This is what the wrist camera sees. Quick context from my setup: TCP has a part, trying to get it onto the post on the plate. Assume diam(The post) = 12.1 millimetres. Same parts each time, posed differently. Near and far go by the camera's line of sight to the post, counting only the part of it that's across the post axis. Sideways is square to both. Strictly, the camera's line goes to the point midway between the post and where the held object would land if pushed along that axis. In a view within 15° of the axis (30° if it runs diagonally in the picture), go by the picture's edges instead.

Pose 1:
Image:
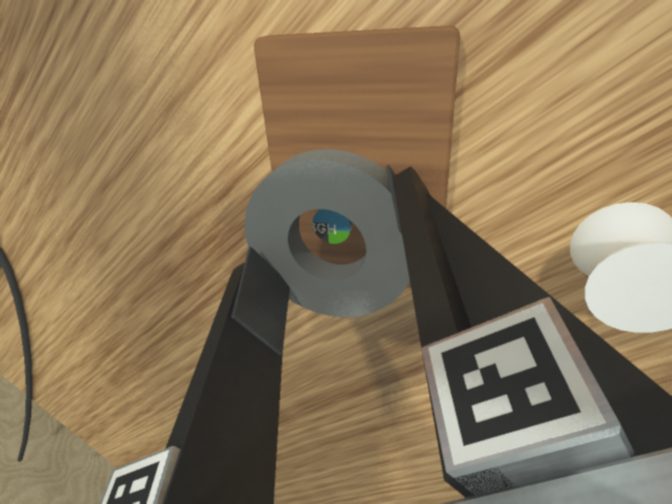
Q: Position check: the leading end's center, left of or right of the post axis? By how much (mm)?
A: 2.0 mm right
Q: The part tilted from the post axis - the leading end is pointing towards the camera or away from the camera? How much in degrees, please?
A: 0 degrees
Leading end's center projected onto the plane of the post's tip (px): (336, 229)

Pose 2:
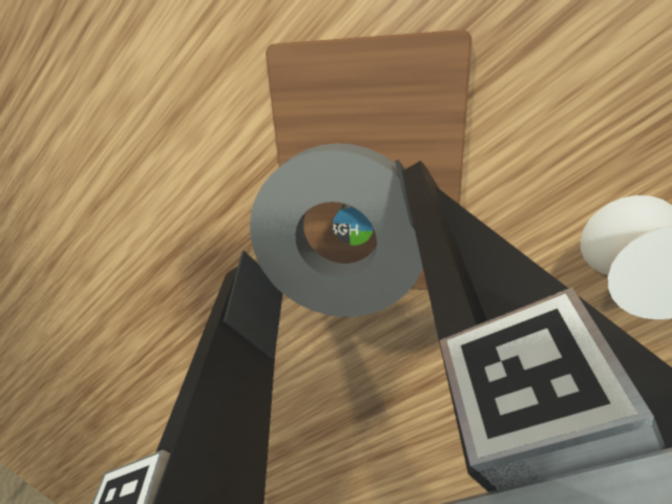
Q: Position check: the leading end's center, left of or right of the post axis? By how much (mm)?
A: 2.8 mm left
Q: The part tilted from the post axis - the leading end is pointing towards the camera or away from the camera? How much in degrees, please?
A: 0 degrees
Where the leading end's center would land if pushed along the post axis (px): (341, 228)

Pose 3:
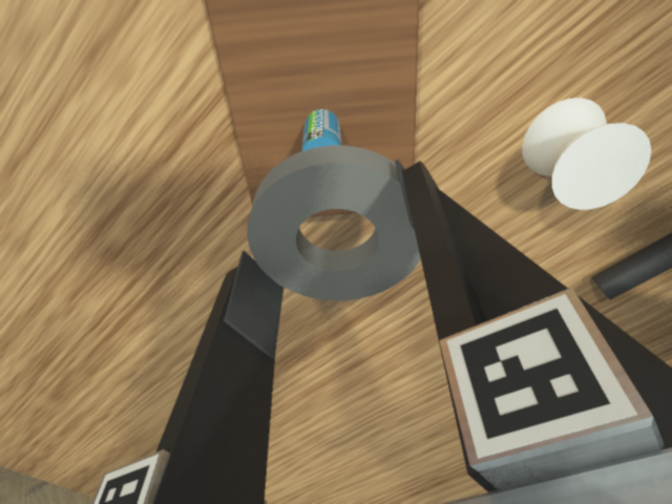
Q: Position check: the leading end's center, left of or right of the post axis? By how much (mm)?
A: 4.1 mm right
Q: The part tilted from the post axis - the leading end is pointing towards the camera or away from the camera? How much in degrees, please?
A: 6 degrees towards
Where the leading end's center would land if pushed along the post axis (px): (336, 204)
